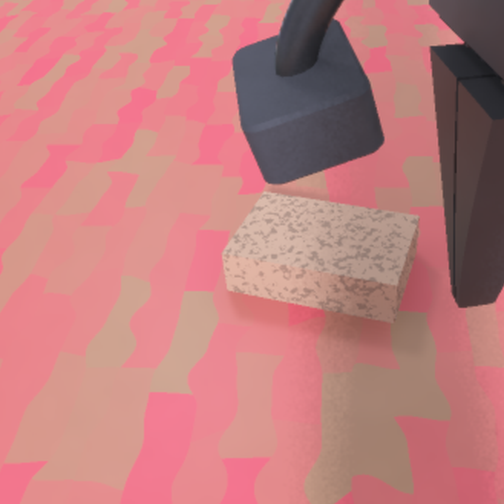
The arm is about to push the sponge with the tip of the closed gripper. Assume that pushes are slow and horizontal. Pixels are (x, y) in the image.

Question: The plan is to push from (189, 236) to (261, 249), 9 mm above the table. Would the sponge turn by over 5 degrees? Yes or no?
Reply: No
